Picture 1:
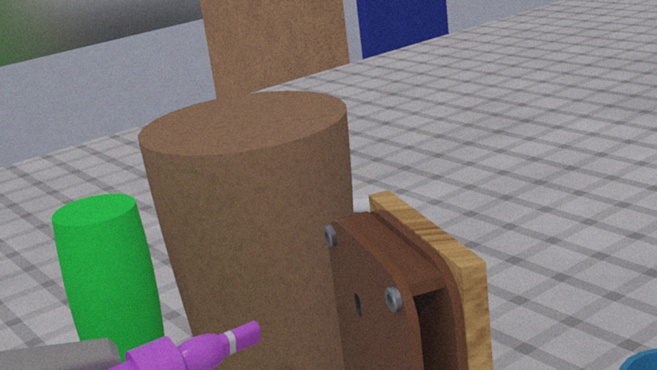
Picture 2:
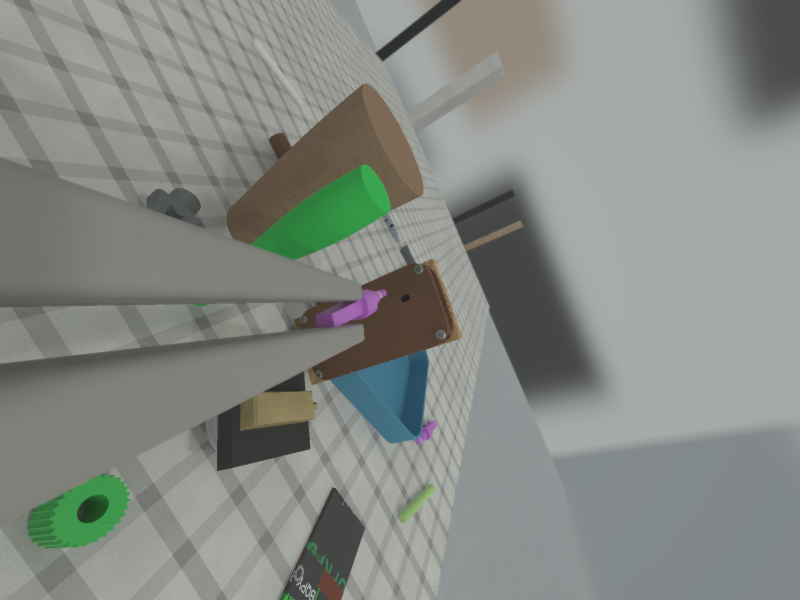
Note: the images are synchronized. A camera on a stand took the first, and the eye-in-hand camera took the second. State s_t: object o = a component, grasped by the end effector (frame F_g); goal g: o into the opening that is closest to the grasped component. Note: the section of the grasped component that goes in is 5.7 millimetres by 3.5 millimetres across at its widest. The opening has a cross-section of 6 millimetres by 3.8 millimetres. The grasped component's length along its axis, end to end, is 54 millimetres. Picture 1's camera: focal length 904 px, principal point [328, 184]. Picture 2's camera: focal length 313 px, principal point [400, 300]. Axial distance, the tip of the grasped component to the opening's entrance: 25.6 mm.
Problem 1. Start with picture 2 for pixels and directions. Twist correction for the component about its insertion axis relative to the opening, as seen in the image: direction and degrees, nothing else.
counterclockwise 16°
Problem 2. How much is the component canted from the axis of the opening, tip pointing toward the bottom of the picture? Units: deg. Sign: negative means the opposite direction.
-12
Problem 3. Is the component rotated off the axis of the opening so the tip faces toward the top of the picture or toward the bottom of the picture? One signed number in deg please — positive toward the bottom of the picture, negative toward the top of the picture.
-12
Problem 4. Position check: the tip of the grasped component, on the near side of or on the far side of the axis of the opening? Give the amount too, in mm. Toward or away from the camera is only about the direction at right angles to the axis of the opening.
Far side, 2 mm
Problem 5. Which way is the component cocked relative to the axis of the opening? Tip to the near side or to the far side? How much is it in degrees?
Far side, 5°
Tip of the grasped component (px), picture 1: [257, 331]
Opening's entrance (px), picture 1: [357, 304]
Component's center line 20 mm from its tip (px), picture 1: [183, 362]
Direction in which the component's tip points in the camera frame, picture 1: [0.83, -0.29, 0.48]
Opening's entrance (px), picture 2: [405, 298]
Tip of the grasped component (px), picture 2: [381, 292]
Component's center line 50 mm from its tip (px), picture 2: [330, 318]
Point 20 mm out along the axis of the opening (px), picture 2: [390, 298]
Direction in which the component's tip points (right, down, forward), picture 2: [0.34, -0.22, 0.92]
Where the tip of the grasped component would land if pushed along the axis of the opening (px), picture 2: [401, 293]
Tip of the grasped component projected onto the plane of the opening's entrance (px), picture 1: [353, 303]
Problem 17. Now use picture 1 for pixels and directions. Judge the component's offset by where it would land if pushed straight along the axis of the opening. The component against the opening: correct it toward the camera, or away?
toward the camera
